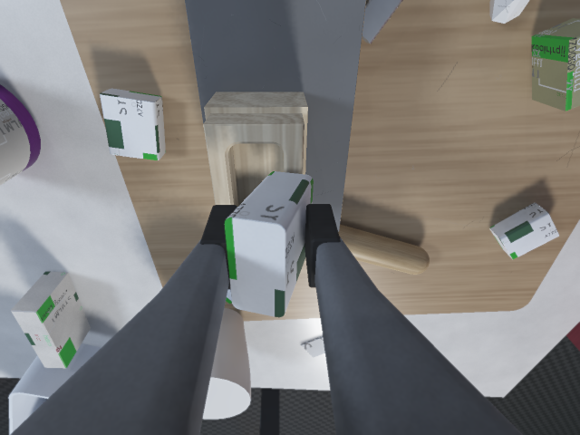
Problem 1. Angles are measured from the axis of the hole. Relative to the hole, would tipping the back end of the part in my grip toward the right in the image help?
Yes

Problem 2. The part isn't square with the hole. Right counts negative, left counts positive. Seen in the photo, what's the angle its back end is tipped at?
16°

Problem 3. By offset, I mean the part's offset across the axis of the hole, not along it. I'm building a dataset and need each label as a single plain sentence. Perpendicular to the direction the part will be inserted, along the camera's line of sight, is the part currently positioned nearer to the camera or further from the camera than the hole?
It is positioned further from the camera.

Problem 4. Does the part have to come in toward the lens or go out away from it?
in

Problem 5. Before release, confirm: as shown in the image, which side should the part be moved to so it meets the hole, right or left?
Left

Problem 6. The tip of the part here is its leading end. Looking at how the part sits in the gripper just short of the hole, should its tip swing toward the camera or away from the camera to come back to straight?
Its tip should swing 5° toward the camera.
